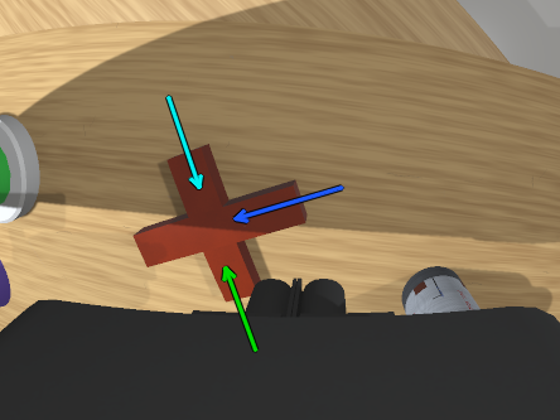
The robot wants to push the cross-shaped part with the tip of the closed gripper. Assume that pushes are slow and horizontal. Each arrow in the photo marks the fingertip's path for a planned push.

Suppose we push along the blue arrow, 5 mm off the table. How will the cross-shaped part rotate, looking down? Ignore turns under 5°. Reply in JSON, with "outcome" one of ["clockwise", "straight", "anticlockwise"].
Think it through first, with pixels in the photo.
The push goes from (341, 187) to (235, 218).
In the photo, it goes mostly left.
The center of mass is at (215, 225).
The push's line passes through the center of mass.
Pushing left, through the center of mass, slides it with almost no turn.
Answer: {"outcome": "straight"}
